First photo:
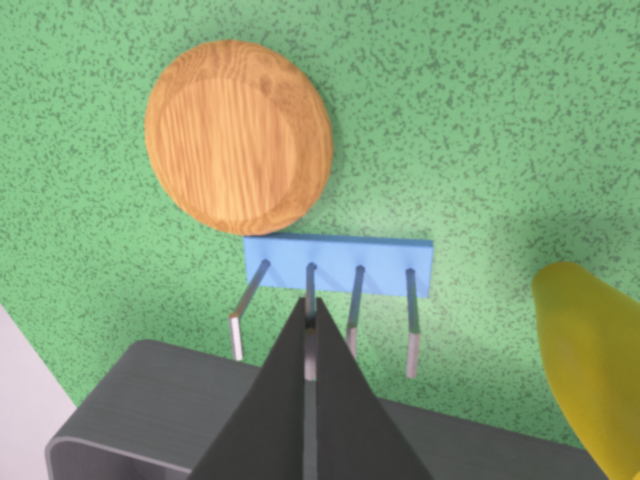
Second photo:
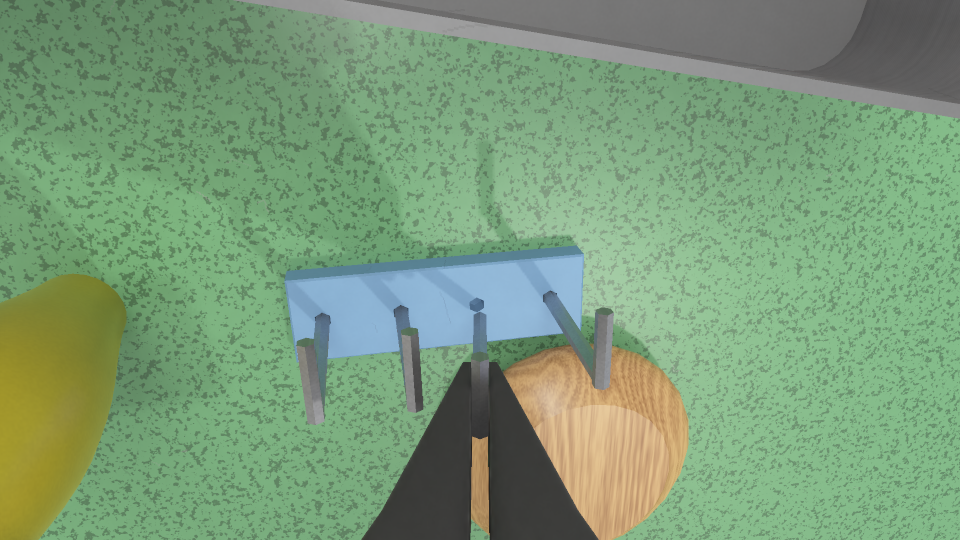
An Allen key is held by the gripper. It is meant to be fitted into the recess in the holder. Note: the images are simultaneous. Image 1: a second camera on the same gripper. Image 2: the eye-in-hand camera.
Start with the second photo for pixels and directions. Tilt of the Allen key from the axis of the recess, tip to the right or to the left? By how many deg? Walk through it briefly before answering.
Tip at (480, 317)
30 mm back along its center line: (480, 379)
If it were straight, that would be at (502, 375)
The difference has a component of 22.3 px to the left
At about 4.35 px/mm, that's 22.3 / 4.35 = 5.1 mm
Its tail end leans asin(5.1 / 30) = 10° that way, so its tip points to the right
Answer: 10° right
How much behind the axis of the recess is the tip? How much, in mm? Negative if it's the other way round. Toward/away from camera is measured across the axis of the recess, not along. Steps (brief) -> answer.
The second photo: tip at (480, 317), recess at (476, 305)
The first photo: tip at (310, 267), recess at (312, 266)
Let g be the gap along the axis, d the offset away from the second photo's camera, and s the offset to the right in the second photo
s ≈ -0.5 mm
In the second photo it looks 3.5 mm out along the axis: 0.46 g + 0.89 d = 3.5
In the first photo it looks 0.9 mm out along the axis: 0.51 g - 0.7 d + 0.51 s = 0.9
Solving: g = 4.5 mm, d = 1.6 mm
Answer: 1.6
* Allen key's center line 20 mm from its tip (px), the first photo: (310, 292)
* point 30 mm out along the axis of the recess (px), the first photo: (298, 304)
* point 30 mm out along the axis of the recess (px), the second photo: (498, 359)
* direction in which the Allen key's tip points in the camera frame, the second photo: [0.00, -0.41, 0.91]
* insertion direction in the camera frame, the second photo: [-0.17, -0.38, 0.91]
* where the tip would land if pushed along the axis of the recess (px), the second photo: (477, 310)
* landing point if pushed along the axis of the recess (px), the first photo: (312, 262)
